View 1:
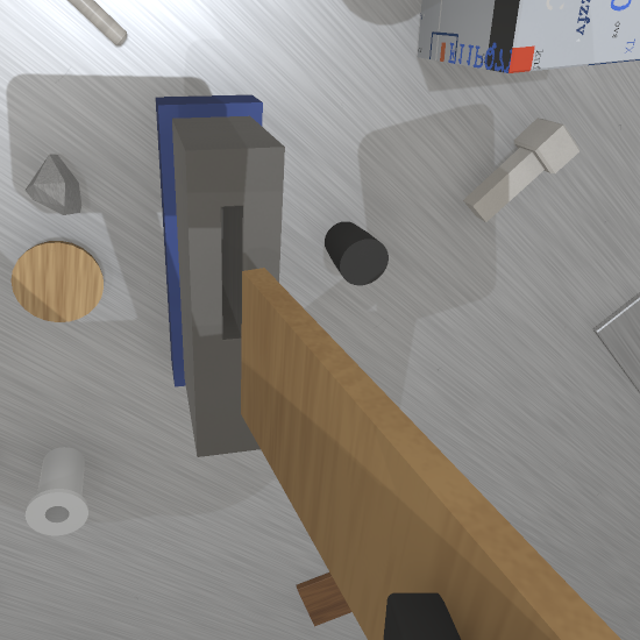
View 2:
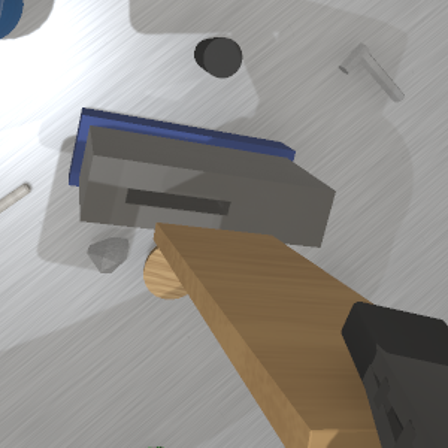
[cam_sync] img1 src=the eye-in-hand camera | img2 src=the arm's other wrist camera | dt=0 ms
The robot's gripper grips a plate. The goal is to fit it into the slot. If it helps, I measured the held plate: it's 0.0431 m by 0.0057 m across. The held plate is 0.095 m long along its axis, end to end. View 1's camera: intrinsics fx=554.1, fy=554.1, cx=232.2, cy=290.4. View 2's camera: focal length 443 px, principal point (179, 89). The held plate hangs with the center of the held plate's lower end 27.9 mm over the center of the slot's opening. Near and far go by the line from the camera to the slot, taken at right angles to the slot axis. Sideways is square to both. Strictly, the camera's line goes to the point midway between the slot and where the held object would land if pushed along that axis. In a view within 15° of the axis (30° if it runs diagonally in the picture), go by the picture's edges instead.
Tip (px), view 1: (251, 345)
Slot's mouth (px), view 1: (232, 277)
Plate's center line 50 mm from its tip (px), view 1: (352, 487)
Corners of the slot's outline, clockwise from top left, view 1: (221, 207), (243, 206), (241, 338), (222, 340)
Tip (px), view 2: (214, 237)
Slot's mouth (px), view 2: (179, 202)
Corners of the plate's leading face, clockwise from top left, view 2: (156, 222), (271, 235), (268, 251), (152, 239)
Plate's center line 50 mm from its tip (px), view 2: (285, 303)
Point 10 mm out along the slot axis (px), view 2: (185, 213)
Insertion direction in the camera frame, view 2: [-0.22, -0.16, 0.96]
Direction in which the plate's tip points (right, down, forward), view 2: [-0.26, 0.01, 0.97]
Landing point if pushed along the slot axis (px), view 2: (193, 204)
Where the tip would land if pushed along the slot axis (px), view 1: (233, 295)
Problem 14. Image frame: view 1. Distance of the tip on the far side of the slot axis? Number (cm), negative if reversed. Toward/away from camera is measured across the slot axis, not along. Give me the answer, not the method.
0.58
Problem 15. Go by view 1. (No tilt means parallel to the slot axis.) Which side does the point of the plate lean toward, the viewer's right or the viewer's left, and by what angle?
The viewer's left, 9°
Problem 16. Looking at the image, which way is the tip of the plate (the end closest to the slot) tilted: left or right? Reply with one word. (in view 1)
left
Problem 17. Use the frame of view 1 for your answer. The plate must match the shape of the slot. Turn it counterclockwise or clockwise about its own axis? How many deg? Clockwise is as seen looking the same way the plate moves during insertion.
0°
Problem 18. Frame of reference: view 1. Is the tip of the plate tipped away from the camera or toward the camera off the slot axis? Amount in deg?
Toward, 3°
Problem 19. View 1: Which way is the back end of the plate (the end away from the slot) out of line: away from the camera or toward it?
Away from the camera
